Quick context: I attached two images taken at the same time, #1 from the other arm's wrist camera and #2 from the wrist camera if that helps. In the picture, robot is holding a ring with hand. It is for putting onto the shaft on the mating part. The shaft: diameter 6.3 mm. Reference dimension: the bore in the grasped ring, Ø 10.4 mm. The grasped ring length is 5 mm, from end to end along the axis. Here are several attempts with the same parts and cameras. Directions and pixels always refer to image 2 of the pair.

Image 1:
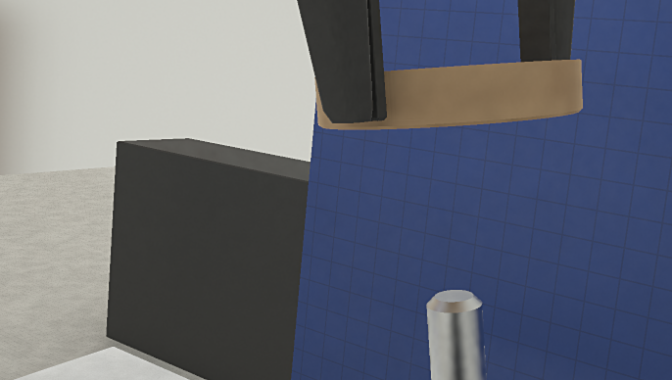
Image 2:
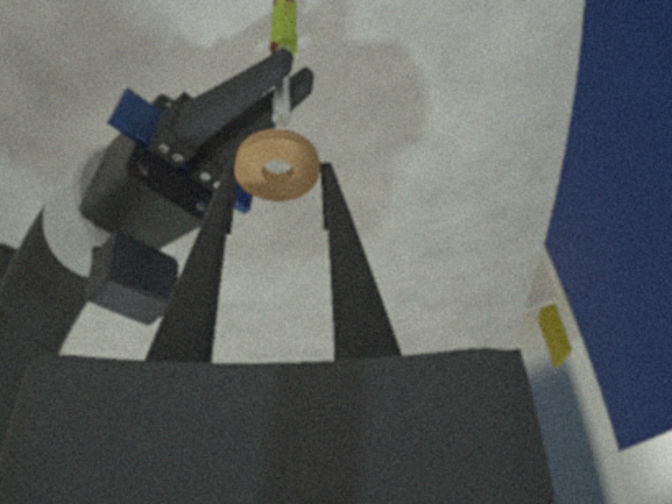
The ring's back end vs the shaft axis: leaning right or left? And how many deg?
0.0 degrees

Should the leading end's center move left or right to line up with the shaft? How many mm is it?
0.9 mm right

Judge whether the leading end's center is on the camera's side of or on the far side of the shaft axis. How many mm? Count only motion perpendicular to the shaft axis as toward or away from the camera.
1.8 mm to the far side

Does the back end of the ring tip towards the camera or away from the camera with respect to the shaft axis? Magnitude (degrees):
0.0 degrees
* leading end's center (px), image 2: (277,161)
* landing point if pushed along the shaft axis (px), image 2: (278,125)
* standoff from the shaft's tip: 20.4 mm

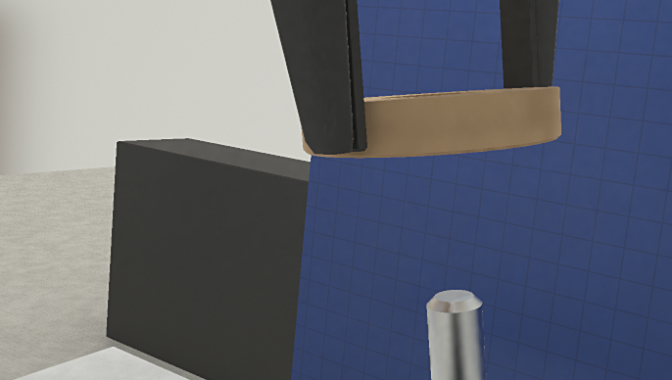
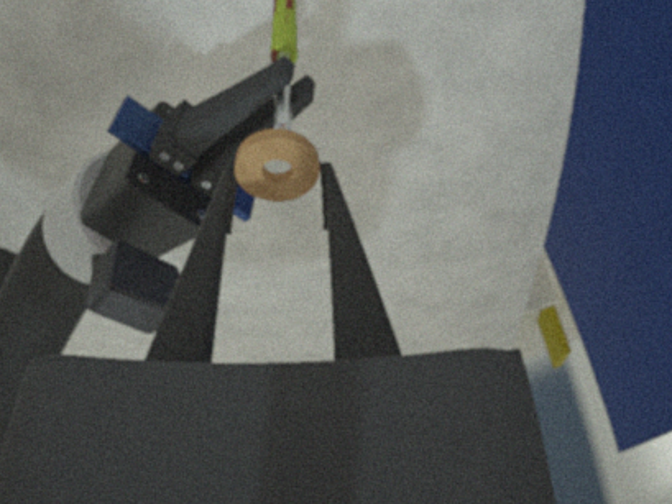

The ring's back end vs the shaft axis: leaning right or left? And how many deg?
0.2 degrees right

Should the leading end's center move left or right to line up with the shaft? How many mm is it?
1.5 mm right

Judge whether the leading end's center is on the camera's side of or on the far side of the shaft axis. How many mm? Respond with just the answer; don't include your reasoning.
0.6 mm to the camera's side

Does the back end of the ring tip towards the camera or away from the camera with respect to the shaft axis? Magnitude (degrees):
0.2 degrees towards
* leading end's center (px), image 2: (277,161)
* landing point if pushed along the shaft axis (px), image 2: (278,129)
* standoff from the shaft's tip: 17.7 mm

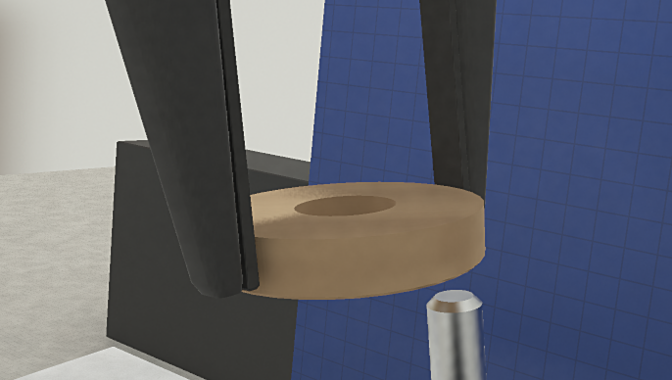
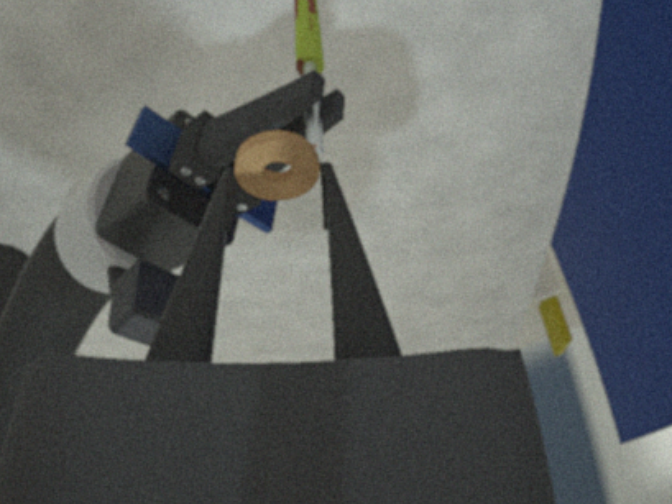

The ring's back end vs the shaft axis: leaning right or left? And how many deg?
0.2 degrees right

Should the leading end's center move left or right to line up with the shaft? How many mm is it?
12.9 mm right

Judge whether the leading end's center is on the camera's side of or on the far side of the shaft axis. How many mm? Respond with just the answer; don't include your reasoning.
2.3 mm to the camera's side

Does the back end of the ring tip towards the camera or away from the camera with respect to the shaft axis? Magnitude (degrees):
1.9 degrees away
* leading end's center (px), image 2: (277,161)
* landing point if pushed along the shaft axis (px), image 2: (278,147)
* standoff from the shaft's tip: 7.2 mm

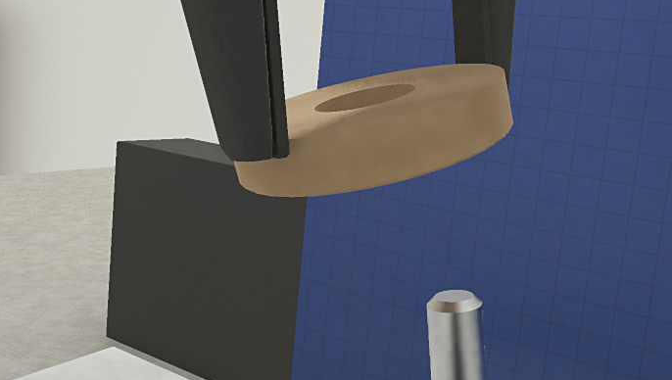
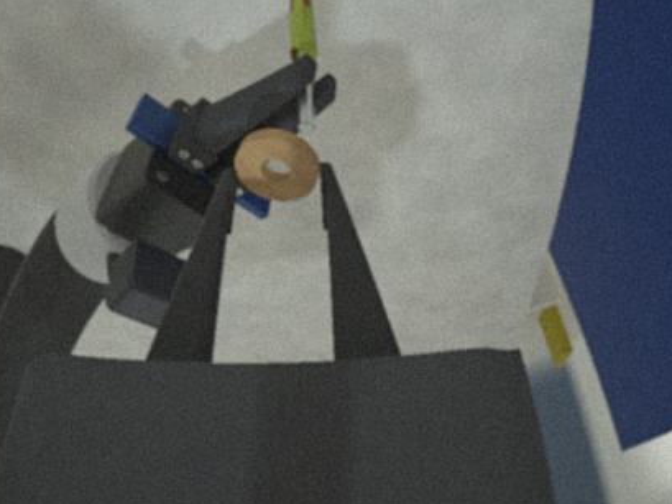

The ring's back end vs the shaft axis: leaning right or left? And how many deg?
12.0 degrees left

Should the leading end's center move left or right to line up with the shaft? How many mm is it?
9.8 mm right

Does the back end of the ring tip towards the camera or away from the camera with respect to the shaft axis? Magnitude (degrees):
1.1 degrees away
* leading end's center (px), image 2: (279,161)
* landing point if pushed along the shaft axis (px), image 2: (280,128)
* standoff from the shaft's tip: 18.2 mm

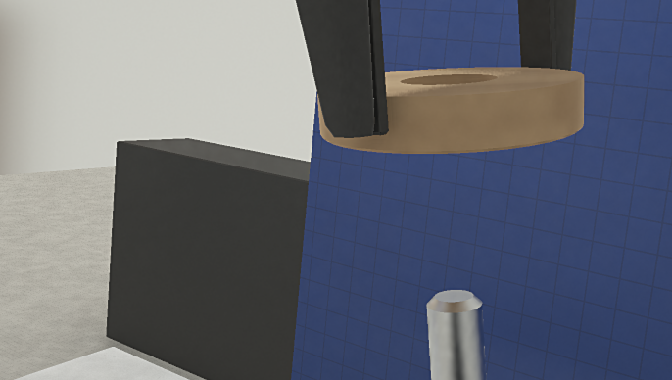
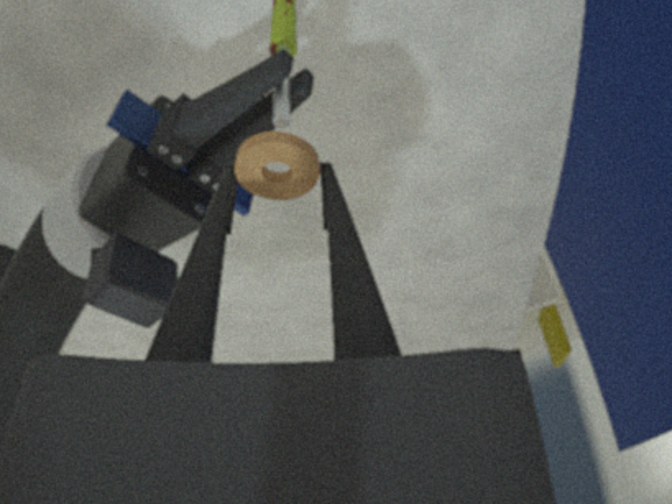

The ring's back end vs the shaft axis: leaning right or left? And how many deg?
3.0 degrees left

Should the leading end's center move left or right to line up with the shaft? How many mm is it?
0.6 mm right

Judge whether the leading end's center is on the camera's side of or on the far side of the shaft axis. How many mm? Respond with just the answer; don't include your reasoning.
1.6 mm to the far side

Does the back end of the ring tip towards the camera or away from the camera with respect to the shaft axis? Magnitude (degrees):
5.0 degrees away
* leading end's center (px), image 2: (278,161)
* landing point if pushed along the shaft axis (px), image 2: (279,127)
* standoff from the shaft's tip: 19.3 mm

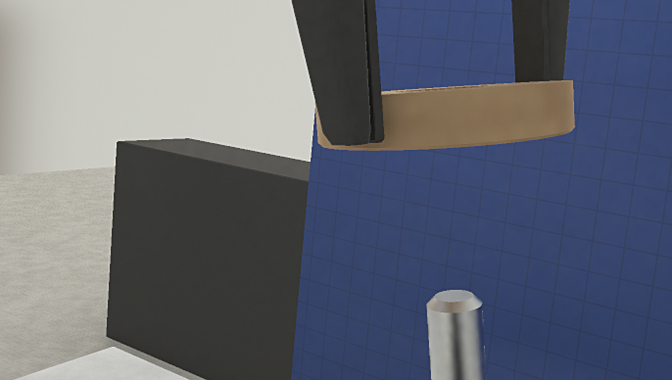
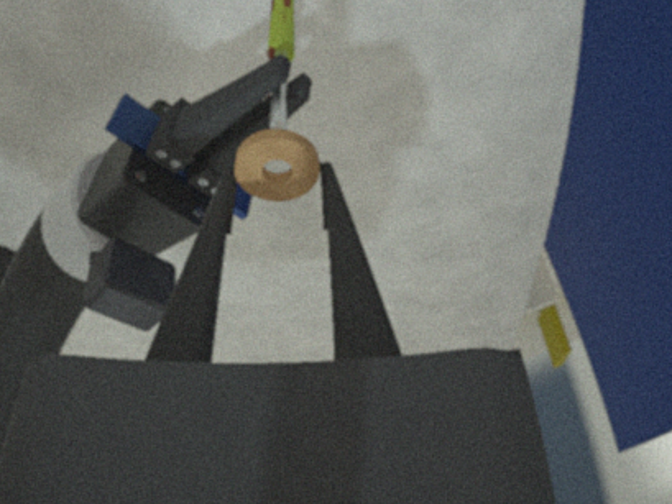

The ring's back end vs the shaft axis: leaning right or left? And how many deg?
0.0 degrees

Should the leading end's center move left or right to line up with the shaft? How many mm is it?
0.1 mm left

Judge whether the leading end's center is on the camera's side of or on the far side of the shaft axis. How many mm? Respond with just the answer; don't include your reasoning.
0.1 mm to the camera's side

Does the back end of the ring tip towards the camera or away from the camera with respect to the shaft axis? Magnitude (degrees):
0.0 degrees
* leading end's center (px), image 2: (277,161)
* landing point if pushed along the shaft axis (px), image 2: (278,128)
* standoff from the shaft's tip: 18.3 mm
